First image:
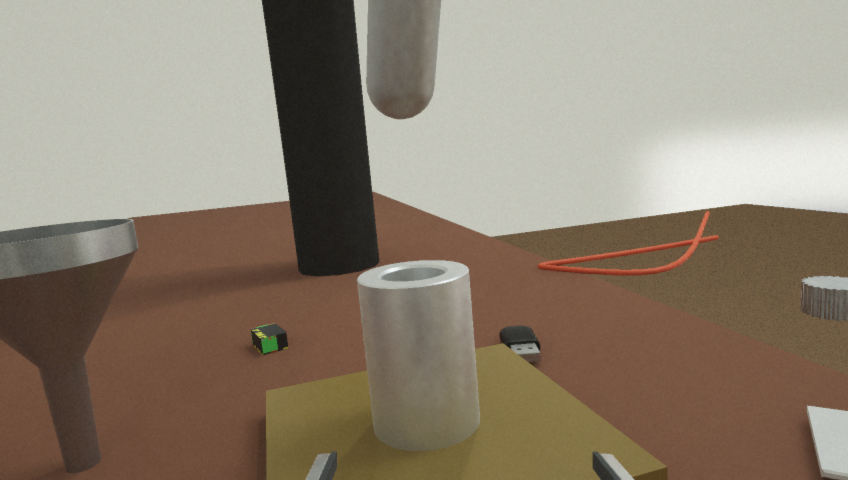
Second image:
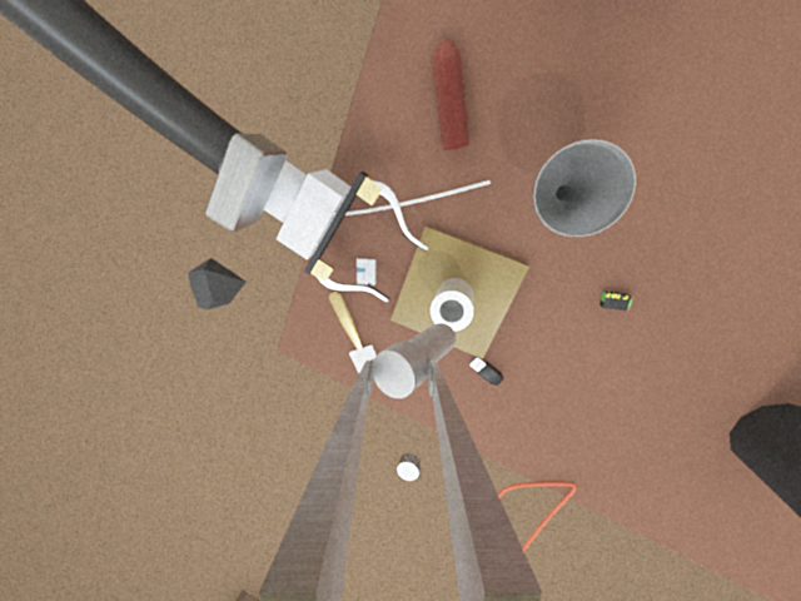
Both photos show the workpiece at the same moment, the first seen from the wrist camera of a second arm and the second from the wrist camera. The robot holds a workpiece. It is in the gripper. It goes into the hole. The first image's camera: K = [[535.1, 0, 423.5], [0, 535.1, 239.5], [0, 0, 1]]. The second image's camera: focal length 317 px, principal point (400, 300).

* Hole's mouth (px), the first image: (412, 272)
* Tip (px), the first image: (398, 117)
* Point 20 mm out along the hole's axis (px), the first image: (407, 211)
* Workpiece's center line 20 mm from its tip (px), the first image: (402, 50)
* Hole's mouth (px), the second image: (451, 311)
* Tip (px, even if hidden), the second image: (446, 333)
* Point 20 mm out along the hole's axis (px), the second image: (449, 319)
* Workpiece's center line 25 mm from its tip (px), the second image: (431, 344)
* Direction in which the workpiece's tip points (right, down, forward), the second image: [0.51, -0.21, 0.83]
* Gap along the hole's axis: 49 mm
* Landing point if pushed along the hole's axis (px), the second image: (451, 311)
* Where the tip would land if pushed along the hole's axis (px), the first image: (413, 272)
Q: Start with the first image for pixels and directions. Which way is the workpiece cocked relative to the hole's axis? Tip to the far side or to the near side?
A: Far side
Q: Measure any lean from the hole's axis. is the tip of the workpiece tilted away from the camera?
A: yes
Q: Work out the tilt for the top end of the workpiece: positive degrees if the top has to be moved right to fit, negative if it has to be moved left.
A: -8.3°
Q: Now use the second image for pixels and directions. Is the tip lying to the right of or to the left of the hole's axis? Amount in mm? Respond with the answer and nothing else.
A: 0 mm
